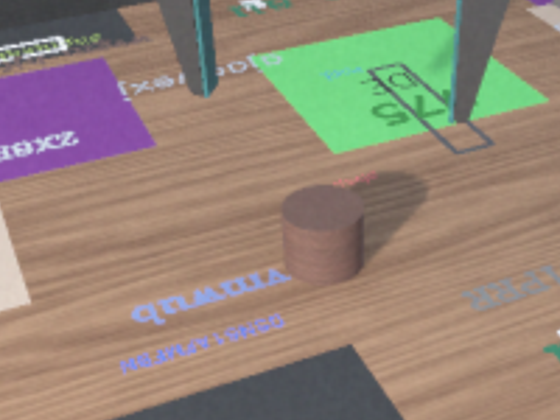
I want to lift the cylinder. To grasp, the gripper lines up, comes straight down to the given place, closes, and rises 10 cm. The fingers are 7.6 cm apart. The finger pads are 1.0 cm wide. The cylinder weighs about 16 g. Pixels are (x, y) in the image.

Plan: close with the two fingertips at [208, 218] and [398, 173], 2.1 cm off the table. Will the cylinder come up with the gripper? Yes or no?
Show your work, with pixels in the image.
Way in: clear.
The fingers overlap it by 0.3 cm from their tips.
They meet a corner or a slope.
That's too steep for friction to hold.
Answer: No
